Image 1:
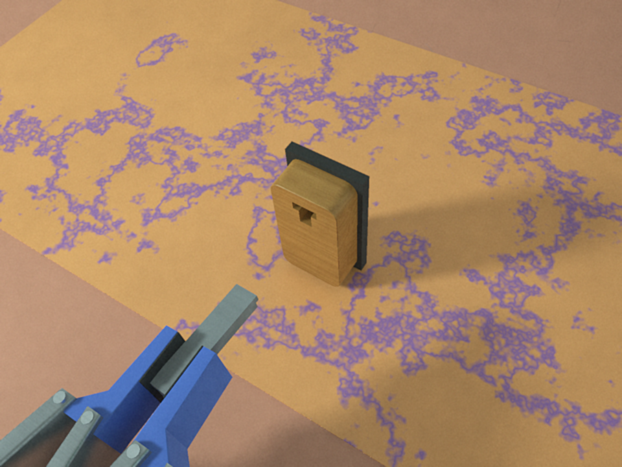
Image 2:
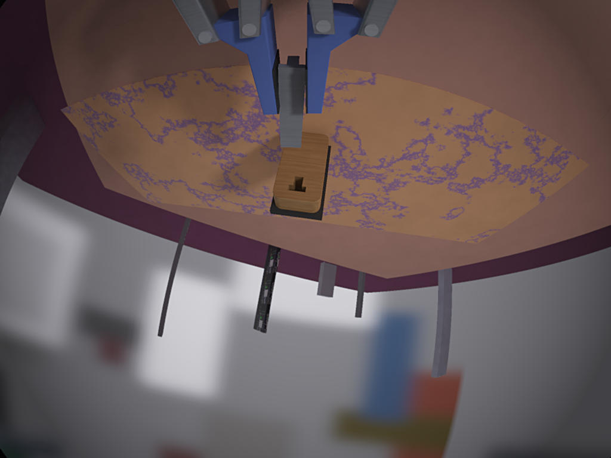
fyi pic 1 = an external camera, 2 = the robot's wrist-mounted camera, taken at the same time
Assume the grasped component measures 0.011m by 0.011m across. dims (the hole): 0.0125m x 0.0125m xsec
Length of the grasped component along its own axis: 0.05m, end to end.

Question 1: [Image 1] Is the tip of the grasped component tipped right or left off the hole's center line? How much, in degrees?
right, 3°
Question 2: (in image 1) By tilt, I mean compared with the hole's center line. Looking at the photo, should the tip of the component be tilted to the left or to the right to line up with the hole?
To the left.
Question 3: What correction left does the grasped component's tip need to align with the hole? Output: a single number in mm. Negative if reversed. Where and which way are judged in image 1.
2.7
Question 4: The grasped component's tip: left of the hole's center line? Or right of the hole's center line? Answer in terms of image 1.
right
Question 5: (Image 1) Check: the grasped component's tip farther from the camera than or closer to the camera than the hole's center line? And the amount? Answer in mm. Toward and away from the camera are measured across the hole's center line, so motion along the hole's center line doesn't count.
closer, 1.1 mm
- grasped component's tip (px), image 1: (250, 296)
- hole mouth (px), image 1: (304, 216)
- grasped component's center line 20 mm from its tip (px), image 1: (217, 334)
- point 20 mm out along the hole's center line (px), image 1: (278, 249)
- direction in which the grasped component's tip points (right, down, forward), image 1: [0.59, -0.69, 0.42]
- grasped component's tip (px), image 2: (291, 140)
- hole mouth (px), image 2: (297, 183)
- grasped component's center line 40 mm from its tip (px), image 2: (292, 79)
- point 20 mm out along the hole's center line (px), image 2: (297, 166)
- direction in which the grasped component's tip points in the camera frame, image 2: [-0.07, 0.36, 0.93]
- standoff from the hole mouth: 44.6 mm
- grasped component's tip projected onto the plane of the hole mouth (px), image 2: (293, 183)
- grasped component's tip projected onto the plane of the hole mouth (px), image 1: (310, 219)
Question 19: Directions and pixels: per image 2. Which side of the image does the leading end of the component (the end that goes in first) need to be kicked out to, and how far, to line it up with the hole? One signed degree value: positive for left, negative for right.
-3°
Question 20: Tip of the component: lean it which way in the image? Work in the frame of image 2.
Right
